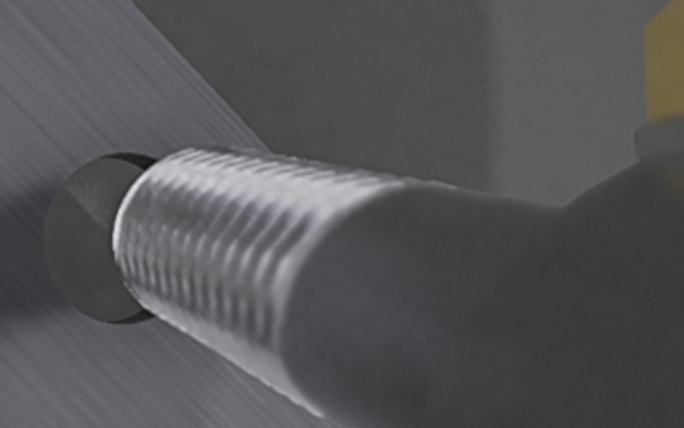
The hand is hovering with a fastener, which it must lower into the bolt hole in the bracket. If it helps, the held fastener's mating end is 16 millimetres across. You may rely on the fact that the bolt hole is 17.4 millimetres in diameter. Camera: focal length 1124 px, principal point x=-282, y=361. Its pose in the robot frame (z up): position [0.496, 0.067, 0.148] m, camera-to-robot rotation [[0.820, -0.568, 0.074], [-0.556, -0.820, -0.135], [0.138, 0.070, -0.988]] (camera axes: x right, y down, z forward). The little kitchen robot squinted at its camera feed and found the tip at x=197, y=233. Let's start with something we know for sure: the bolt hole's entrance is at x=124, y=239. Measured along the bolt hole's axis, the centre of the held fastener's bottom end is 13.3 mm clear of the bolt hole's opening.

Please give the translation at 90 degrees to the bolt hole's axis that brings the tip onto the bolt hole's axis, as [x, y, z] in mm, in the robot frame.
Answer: [0.0, 0.0, 0.0]

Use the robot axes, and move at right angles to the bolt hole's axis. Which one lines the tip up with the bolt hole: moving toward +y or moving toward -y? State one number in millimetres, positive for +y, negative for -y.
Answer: 0.0

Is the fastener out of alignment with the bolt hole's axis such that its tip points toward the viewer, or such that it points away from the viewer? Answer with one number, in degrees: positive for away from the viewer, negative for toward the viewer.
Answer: 11

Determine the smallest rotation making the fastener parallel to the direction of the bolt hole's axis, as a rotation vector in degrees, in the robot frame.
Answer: [-3, 14, 0]

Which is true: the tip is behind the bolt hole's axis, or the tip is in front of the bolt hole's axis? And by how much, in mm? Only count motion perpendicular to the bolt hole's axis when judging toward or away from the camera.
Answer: In front, 0.1 mm

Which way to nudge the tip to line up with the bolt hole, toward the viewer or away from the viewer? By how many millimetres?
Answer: Away, 0.1 mm

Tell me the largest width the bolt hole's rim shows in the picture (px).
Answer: 172 px

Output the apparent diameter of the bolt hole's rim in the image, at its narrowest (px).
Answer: 160 px

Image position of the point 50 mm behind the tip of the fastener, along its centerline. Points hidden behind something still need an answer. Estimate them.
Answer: x=600, y=387

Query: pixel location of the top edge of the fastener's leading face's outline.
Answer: x=199, y=151

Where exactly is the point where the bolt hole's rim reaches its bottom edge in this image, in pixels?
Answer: x=128, y=324

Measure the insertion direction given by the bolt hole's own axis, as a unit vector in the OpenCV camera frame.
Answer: [-0.14, -0.07, 0.99]

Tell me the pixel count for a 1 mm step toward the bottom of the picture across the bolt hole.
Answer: 9.9

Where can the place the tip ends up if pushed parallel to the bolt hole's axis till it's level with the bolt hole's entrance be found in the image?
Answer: x=123, y=238
